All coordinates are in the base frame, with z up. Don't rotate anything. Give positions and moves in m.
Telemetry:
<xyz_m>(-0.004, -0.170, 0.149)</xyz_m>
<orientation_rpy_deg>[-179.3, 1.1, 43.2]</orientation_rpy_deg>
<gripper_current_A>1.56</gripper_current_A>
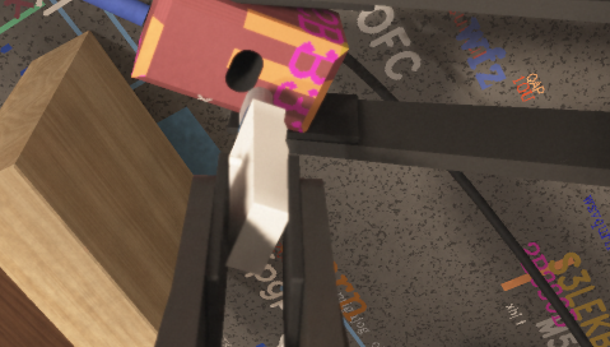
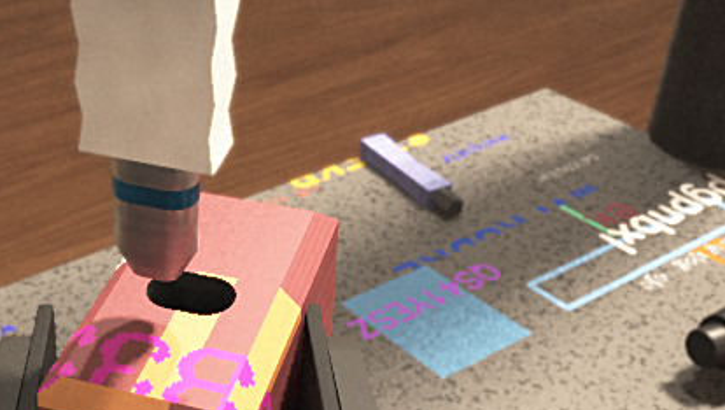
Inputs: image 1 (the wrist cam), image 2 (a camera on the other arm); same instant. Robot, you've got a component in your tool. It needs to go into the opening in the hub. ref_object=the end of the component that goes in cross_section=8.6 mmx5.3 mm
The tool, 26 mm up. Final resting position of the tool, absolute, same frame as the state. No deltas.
(-0.004, -0.170, 0.175)
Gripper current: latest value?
1.56 A
